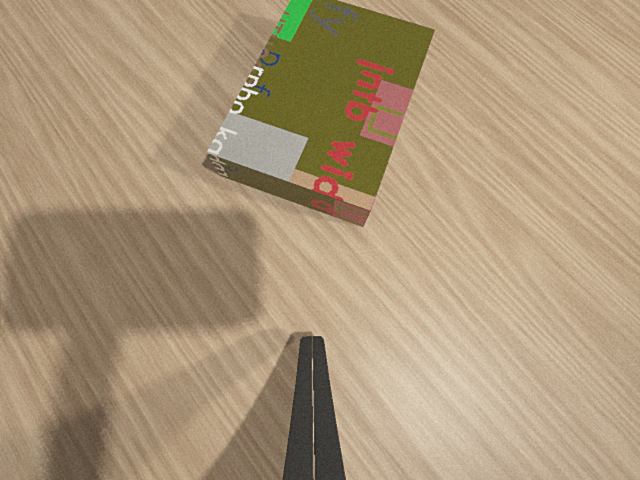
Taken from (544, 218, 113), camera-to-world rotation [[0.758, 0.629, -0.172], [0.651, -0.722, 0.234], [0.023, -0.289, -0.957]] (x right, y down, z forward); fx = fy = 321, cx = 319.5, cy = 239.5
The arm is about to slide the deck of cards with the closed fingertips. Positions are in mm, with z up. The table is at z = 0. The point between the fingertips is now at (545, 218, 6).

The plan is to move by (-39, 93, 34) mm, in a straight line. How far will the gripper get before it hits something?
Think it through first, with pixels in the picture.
Path of the gripper's tip: (312, 339) to (417, 11)
Height above the table: 6 mm to 40 mm
Nothing is in the way.
Answer: All the way
